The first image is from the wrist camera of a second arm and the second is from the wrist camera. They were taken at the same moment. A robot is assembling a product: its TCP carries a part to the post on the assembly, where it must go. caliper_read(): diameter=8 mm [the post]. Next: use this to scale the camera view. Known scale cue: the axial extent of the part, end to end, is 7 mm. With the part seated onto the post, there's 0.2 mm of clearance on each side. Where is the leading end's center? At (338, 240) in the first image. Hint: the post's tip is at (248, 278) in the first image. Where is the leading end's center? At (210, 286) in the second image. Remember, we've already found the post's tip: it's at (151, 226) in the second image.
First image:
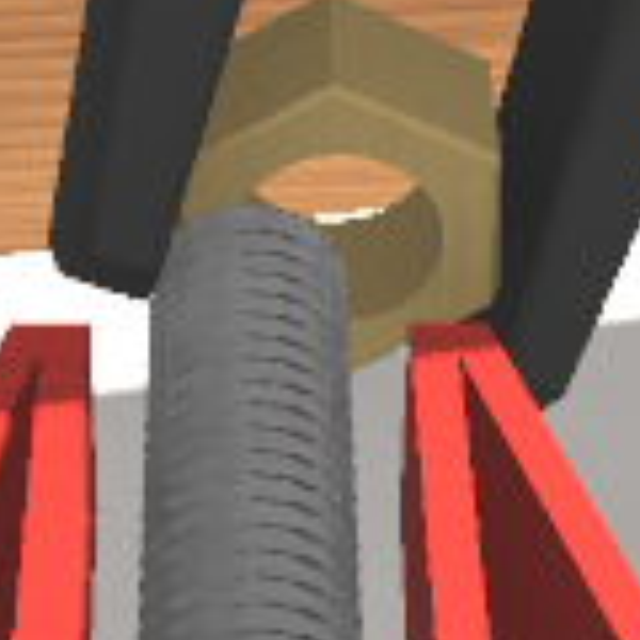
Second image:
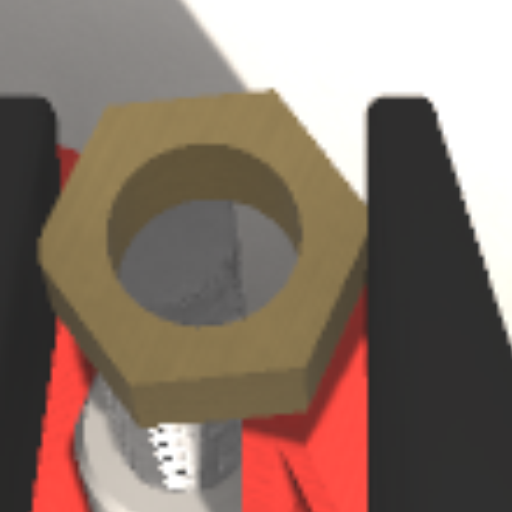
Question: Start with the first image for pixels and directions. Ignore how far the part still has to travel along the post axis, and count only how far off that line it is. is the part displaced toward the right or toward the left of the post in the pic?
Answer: toward the right
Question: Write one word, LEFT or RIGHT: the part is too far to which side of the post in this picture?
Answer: RIGHT
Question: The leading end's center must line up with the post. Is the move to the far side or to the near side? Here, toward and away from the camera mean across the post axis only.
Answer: far side
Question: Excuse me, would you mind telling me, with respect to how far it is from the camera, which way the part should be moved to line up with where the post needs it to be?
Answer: Farther from the camera
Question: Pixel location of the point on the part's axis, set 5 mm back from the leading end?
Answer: (335, 166)
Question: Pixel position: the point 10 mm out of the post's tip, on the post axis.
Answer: (247, 133)
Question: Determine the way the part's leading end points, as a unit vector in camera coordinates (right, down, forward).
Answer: [0.00, 0.66, -0.75]
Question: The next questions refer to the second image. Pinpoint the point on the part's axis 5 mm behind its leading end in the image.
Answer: (205, 248)
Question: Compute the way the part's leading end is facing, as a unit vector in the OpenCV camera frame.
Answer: [0.00, 0.39, 0.92]
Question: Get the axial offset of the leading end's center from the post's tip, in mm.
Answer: 0.2 mm
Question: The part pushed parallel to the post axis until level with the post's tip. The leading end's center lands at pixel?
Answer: (210, 287)
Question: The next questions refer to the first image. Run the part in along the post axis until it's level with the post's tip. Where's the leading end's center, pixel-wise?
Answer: (338, 243)
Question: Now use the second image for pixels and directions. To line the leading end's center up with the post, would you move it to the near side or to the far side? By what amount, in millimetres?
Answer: far side, 3.3 mm
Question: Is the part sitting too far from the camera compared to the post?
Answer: No
